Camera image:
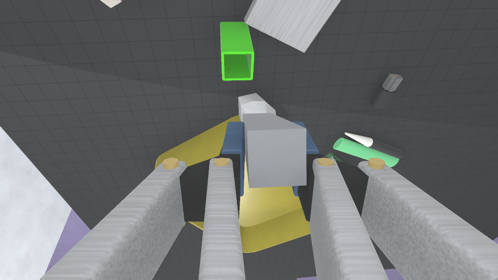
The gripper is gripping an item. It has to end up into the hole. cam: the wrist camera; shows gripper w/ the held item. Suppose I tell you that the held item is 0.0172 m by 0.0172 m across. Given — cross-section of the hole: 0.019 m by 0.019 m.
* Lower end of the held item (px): (256, 127)
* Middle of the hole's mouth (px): (237, 66)
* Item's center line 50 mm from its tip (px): (264, 139)
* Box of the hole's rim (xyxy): [223, 54, 251, 78]
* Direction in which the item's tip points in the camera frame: [-0.04, -0.15, 0.99]
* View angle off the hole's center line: 30.0°
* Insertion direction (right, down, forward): [-0.09, -0.71, 0.70]
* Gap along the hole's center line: 50.2 mm
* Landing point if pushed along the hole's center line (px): (249, 82)
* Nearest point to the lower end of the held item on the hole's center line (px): (243, 111)
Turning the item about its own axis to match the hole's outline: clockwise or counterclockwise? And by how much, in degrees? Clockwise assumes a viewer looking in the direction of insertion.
Clockwise, 1.8°
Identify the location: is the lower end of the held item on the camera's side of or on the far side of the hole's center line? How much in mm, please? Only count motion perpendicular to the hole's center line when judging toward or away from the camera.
Far side, 14.1 mm
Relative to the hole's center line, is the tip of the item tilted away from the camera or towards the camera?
Away
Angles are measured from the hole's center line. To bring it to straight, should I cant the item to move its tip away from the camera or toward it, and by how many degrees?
Tip toward the camera, 36.4°
